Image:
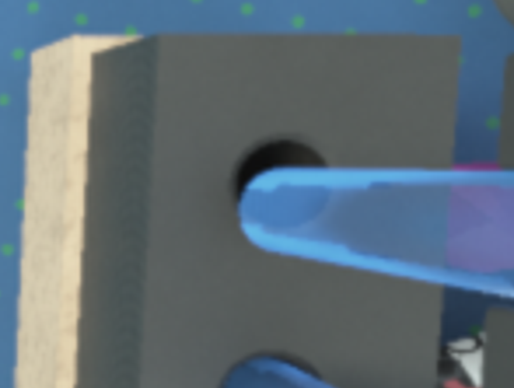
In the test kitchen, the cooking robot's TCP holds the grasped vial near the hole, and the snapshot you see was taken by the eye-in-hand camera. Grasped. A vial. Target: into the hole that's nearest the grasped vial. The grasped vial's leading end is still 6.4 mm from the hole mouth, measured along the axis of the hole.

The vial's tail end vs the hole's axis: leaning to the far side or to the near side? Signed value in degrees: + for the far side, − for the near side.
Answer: 1
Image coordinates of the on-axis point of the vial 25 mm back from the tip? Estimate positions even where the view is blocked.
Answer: [372, 219]
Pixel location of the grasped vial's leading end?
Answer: [281, 210]
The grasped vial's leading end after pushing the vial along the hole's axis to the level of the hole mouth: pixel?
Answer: [264, 207]
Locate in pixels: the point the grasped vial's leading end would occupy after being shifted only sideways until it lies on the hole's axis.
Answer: [303, 187]
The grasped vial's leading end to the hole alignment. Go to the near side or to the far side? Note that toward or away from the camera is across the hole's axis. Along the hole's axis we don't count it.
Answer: Far side
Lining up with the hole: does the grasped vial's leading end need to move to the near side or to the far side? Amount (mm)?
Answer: Far side, 2 mm
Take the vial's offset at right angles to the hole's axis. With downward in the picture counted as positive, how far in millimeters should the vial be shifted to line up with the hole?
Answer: -3 mm
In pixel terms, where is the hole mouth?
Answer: [285, 184]
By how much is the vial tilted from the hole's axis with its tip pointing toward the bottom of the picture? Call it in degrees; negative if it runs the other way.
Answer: 1
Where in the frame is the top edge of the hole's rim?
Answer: [295, 140]
